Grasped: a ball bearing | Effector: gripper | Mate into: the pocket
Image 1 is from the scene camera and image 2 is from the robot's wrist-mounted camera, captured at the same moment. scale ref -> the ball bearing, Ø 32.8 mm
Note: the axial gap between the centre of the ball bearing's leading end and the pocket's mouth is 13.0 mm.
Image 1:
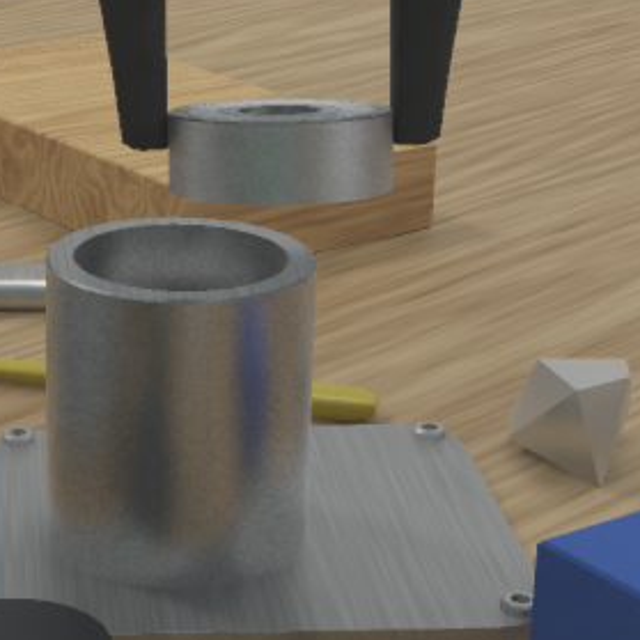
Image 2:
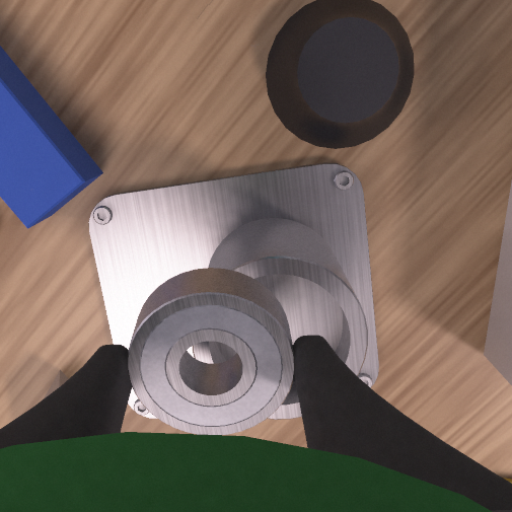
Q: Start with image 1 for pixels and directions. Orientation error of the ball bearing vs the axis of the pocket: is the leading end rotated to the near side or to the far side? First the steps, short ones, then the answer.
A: If it were straight, the ball bearing would be seen about 74° from end-on
It's seen about 82° from end-on
Its back end leans 82 - 74 = 8° to the far side, so its leading end points to the near side
So: Near side
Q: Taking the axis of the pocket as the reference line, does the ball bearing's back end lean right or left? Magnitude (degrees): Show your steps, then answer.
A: Leading end at (279, 188)
10 mm back along its center line: (279, 120)
If it were straight, that would be at (282, 122)
The difference has a component of 2.4 px left
At about 6.88 px/mm, that's 2.4 / 6.88 = 0.3 mm
Its back end leans asin(0.3 / 10) = 2° that way, so its leading end points right
So: Left, 2 degrees
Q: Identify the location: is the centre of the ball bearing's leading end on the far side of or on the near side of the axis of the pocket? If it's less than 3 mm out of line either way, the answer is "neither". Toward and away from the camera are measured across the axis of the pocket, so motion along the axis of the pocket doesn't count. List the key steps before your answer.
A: Image 1: leading end at (279, 188), pocket at (180, 256)
Image 2: leading end at (212, 338), pocket at (278, 341)
Let g be the gap along the axis, d the offset away from image 1's camera, and s the offset to the right in image 1
s ≈ 14.6 mm
In image 1 it looks 10.3 mm out along the axis: 0.95 g + 0.31 d - 0.01 s = 10.3
In image 2 it looks -2.0 mm out along the axis: 0.39 g + 0.92 d - 0.09 s = -2.0
Solving: g = 13.0 mm, d = -6.3 mm
So: Near side
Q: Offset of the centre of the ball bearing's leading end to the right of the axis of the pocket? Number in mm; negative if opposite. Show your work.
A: Leading end at (279, 188), pocket at (180, 256)
Gap along the axis ≈ 13.0 mm
Pushed straight in, it lands at (277, 271)
Its miss has a component of 96.7 px right
Scale that way ≈ 6.64 px/mm
Offset = 96.7 / 6.64 = 14.6 mm
So: +14.6
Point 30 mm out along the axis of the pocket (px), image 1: (184, 63)
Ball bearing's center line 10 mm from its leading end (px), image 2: (211, 364)
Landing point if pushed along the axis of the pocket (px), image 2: (216, 317)
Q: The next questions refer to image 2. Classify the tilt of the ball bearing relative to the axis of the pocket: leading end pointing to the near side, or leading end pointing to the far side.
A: Near side
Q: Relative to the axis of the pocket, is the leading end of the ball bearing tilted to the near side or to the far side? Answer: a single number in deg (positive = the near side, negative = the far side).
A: +8
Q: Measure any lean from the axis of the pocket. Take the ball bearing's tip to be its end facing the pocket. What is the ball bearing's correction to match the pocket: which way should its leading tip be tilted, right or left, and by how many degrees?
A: Right, 2 degrees
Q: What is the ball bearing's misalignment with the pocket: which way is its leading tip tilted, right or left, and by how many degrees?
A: Left, 2 degrees
